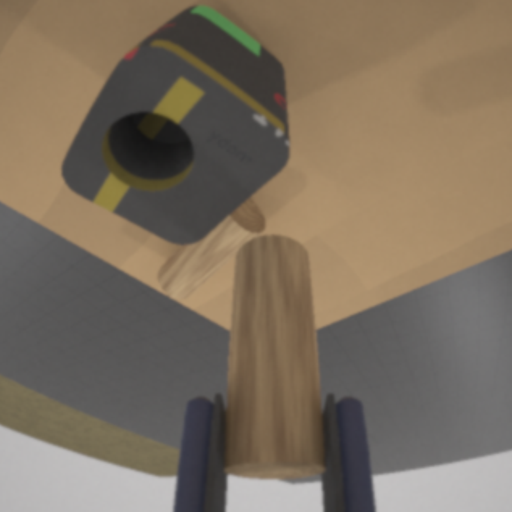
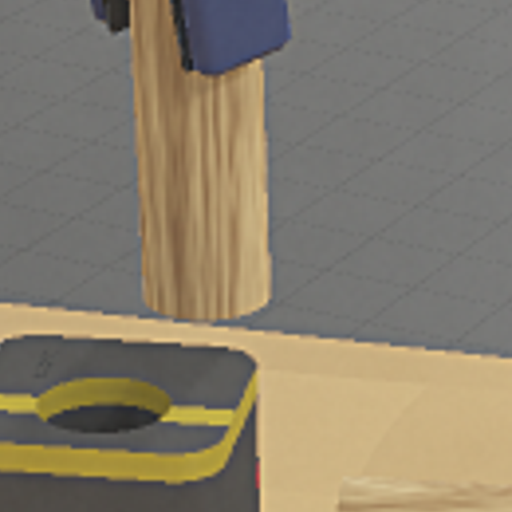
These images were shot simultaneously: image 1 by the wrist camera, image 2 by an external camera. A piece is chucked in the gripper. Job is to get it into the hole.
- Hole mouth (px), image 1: (146, 153)
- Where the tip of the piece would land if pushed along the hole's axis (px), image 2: (207, 298)
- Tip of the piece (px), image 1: (272, 261)
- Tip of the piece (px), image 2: (207, 296)
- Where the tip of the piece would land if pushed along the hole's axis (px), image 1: (272, 260)
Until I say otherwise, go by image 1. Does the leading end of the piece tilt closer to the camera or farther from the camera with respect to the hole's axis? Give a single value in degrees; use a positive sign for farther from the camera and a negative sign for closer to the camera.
1
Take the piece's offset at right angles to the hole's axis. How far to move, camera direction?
27 mm toward the camera.
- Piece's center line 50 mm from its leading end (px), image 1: (274, 460)
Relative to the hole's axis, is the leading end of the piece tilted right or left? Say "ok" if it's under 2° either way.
ok
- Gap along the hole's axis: 0 mm
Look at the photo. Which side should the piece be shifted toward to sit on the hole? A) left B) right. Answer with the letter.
A
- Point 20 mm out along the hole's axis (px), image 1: (118, 217)
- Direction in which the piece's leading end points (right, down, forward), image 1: [-0.01, -0.87, 0.49]
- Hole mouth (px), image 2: (103, 405)
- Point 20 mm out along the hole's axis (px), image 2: (97, 273)
